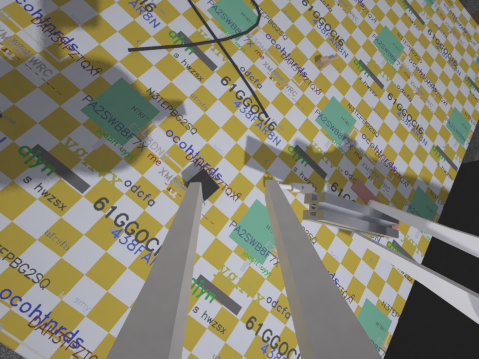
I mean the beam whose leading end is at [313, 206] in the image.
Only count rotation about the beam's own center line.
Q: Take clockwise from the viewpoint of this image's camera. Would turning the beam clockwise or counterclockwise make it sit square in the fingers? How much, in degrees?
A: 28° clockwise

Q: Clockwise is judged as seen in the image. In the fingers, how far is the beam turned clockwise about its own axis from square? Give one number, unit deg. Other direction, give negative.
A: -28

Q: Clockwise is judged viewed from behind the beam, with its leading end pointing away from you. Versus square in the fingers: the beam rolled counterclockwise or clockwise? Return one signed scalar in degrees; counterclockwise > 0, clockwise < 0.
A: -28
